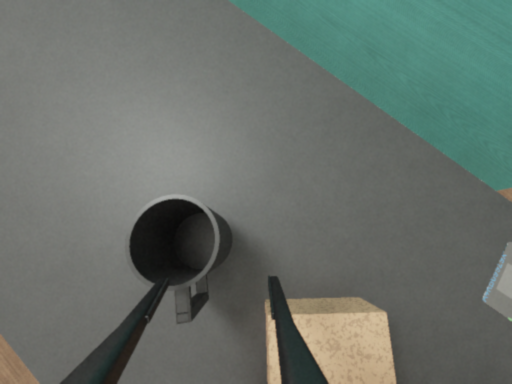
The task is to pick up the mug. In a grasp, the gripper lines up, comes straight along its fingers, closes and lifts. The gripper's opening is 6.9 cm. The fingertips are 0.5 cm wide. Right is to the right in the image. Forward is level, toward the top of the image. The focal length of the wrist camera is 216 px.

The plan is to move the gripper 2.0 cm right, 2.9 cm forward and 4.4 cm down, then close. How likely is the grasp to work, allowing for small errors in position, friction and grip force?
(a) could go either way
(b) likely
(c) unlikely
a
